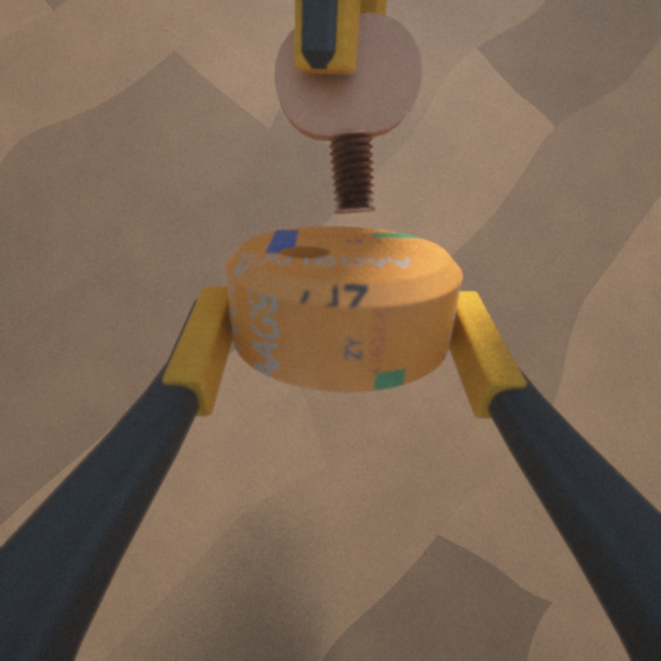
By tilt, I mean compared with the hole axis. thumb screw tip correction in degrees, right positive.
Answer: -6
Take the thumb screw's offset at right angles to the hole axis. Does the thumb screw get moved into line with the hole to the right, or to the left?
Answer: left
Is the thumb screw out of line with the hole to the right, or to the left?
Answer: right
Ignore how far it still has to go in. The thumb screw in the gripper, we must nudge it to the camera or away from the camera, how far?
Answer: To the camera, 10.6 mm.
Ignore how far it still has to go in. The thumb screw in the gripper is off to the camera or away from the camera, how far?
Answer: Away from the camera, 10.6 mm.
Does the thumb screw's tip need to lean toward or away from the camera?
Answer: It needs to lean away from the camera.
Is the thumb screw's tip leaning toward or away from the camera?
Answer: It's leaning toward the camera.
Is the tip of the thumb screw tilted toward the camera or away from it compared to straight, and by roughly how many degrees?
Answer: Toward the camera, 11°
